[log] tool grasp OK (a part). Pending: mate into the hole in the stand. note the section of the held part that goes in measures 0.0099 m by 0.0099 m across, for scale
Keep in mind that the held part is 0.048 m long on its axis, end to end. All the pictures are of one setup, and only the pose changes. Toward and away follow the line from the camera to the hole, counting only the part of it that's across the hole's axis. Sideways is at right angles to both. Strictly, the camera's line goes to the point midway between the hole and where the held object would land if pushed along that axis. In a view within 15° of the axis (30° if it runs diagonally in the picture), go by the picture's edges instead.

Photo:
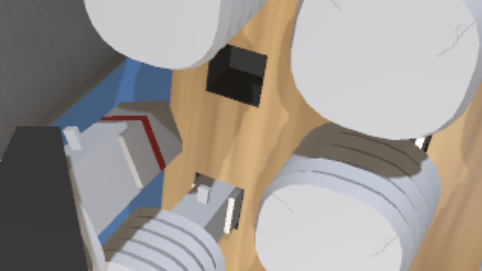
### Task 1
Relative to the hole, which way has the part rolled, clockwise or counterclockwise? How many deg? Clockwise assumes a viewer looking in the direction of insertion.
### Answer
counterclockwise, 25 degrees
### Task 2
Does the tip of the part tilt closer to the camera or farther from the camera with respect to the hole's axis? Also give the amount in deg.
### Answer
closer, 6 degrees
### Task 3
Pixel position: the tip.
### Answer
(157,120)
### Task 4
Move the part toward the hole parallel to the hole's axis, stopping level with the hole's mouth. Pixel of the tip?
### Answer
(211,66)
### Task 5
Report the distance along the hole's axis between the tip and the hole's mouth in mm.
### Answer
22 mm

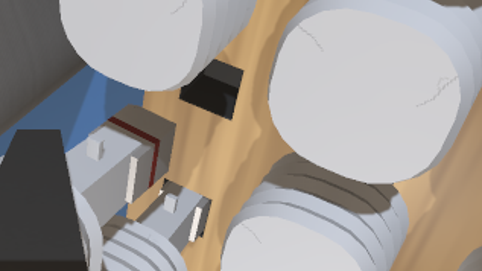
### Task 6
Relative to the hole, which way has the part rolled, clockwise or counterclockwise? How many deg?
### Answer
counterclockwise, 1 degree
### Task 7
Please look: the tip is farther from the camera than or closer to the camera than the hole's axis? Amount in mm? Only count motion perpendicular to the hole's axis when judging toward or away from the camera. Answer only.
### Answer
farther, 4 mm
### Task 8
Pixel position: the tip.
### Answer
(154,132)
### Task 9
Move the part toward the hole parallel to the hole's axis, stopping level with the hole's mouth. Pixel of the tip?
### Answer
(194,92)
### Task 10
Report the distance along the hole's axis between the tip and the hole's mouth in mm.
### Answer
16 mm

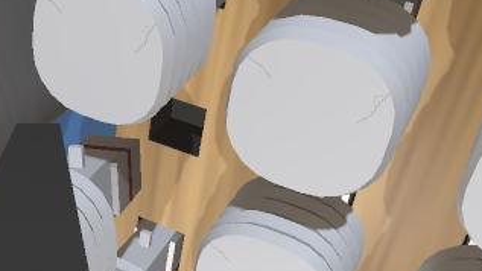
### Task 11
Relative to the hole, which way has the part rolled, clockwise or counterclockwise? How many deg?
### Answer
counterclockwise, 12 degrees
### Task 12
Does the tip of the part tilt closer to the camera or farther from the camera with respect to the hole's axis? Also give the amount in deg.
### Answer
farther, 11 degrees
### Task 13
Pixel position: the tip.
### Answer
(119,157)
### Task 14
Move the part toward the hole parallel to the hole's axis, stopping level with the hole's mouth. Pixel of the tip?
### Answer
(157,119)
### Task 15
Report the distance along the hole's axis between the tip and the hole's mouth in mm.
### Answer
16 mm

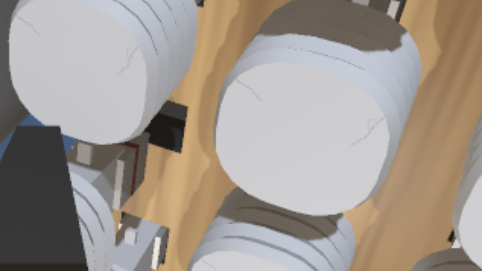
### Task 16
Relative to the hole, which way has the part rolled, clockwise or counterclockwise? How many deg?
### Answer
counterclockwise, 2 degrees
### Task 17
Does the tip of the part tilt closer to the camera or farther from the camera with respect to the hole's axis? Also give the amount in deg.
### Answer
farther, 8 degrees
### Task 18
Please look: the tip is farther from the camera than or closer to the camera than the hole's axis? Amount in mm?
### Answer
0 mm
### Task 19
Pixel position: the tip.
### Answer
(126,146)
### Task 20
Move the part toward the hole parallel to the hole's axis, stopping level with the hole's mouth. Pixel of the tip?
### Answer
(150,114)
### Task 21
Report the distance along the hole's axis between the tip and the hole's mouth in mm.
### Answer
11 mm
